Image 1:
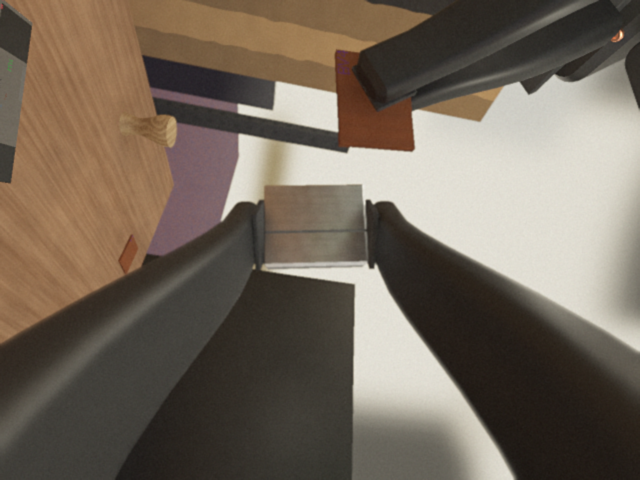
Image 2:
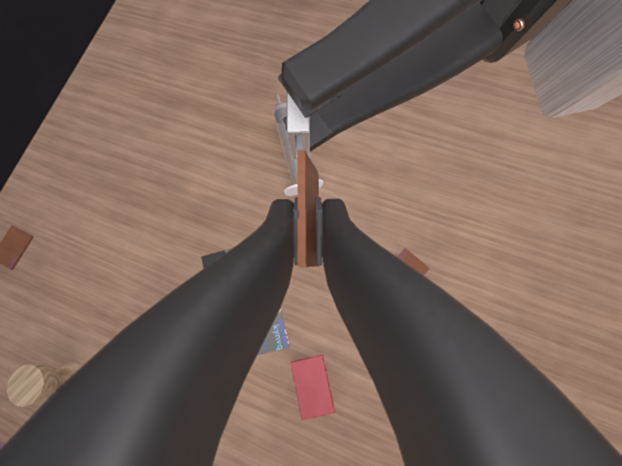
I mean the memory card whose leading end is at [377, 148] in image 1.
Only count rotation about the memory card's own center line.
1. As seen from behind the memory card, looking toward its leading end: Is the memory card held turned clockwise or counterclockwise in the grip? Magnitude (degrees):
Counterclockwise, 10 degrees
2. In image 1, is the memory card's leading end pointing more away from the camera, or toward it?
Toward
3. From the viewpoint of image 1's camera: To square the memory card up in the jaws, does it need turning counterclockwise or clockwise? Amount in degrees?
Counterclockwise, 10 degrees
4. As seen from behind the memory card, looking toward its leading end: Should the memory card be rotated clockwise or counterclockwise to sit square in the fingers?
Clockwise
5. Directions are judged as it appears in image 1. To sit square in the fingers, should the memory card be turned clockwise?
No
